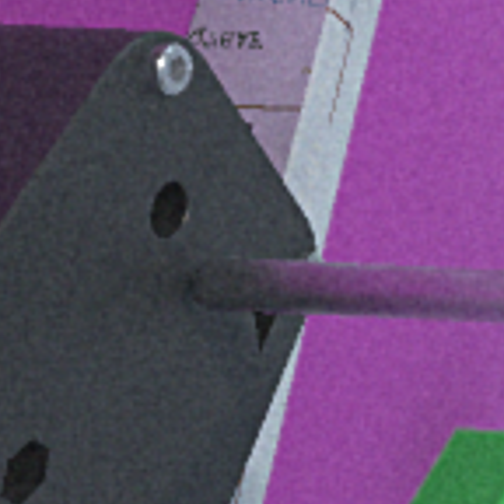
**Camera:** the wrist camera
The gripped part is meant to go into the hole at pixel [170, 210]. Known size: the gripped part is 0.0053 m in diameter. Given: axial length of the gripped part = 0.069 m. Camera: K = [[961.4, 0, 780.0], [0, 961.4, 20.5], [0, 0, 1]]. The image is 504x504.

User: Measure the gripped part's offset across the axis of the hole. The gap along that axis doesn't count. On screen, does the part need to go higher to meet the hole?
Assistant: Yes
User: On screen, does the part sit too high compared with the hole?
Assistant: No
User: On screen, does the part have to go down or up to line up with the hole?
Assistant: Up
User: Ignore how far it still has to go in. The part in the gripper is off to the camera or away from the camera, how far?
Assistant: Away from the camera, 6.2 mm.
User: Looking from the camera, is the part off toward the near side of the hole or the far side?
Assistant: Far side
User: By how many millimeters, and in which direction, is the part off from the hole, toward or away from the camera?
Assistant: 6.2 mm away from the camera
